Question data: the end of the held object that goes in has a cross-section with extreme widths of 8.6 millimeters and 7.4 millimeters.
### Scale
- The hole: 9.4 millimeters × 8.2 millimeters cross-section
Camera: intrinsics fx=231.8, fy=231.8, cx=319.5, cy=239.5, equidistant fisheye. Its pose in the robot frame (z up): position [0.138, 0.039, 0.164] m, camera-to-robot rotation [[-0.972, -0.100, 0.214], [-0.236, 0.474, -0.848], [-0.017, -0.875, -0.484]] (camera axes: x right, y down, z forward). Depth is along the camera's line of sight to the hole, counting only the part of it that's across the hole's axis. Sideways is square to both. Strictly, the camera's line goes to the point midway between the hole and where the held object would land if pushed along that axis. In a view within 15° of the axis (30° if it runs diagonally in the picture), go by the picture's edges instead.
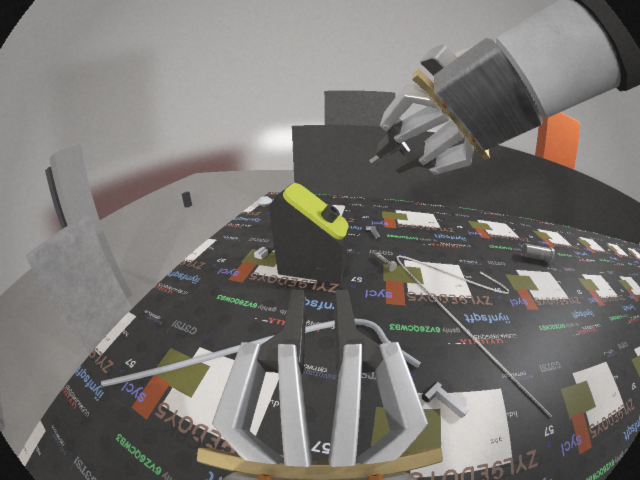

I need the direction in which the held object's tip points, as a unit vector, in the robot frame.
[0.75, -0.04, -0.66]
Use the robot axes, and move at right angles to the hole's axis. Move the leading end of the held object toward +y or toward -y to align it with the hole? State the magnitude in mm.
Unclear from this view: probably between 5.0 mm -y and 6.0 mm +y. A closer look or another angle would help.
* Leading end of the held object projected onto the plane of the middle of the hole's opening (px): (333, 208)
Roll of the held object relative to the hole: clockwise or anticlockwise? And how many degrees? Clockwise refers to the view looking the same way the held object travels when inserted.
Hard to tell from this view: probably between 30.0 deg clockwise and 20.0 deg anticlockwise. I'd look again from closer, or from another side.
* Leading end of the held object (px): (371, 163)
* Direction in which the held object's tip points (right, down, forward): [-0.71, 0.48, 0.51]
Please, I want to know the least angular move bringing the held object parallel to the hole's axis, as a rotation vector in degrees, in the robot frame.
[2, 12, 1]
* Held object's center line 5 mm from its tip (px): (376, 160)
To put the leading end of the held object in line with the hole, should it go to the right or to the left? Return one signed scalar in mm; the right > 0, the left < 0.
+0.8
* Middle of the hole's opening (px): (333, 209)
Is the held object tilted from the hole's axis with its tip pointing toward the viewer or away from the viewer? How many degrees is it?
Hard to tell from this view: probably between 3.0 deg toward and 28.0 deg away. I'd look again from closer, or from another side.
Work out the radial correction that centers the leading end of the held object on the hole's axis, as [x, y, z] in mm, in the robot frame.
[-0.5, 2.4, -0.4]
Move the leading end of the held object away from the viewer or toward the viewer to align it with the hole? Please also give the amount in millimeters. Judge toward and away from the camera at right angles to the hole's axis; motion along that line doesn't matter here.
Hard to tell from this view: somewhere between 8.0 mm toward and 3.0 mm away. I'd look again from closer, or from another side.
